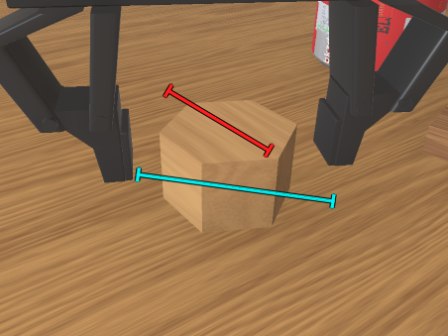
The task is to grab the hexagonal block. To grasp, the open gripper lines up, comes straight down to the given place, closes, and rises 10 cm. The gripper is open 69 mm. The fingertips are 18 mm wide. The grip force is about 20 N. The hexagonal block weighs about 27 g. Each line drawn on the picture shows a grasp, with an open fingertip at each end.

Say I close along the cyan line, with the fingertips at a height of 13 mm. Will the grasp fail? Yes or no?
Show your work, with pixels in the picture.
Open fingertips: (138, 174) and (333, 201)
Way in: clear.
The fingers overlap it by 16 mm from their tips.
Width at the pads: 43 mm
Once gripped, the pads press on it head-on.
Weight: about 27 g
Center of mass: (228, 162), 13 mm horizontally from the middle of where it's gripped
The pads can hold that.
Answer: No
